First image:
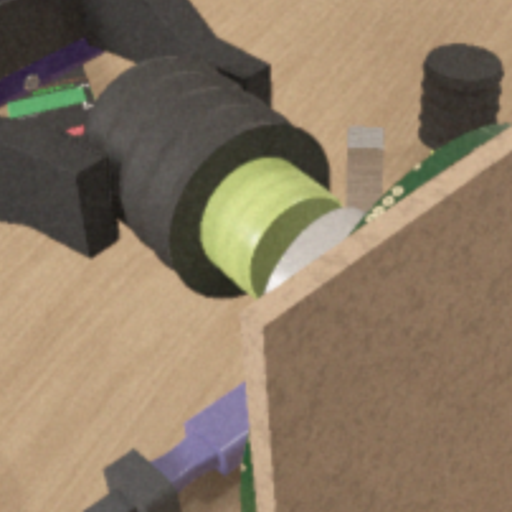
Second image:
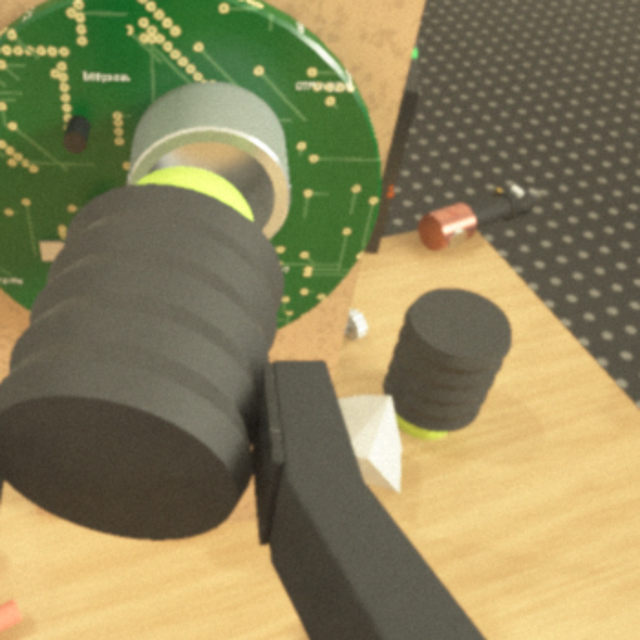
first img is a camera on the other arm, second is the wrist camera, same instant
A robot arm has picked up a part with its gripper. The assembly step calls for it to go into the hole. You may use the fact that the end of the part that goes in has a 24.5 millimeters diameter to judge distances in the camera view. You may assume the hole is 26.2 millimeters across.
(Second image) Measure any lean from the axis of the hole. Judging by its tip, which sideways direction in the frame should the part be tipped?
Left
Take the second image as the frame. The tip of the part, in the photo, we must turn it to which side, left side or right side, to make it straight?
left
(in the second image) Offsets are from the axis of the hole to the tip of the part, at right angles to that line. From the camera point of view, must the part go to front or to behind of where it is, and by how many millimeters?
To behind, 1.5 mm
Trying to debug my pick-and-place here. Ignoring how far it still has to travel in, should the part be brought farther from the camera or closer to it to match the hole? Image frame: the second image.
Farther
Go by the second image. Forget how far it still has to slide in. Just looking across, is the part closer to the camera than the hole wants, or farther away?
closer
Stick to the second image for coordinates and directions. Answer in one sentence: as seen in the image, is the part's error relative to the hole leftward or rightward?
Its error is leftward.
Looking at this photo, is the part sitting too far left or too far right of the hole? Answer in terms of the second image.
It's sitting too far left.
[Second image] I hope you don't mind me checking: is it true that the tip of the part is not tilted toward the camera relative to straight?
No
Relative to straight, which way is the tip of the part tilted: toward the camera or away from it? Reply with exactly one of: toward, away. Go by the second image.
toward
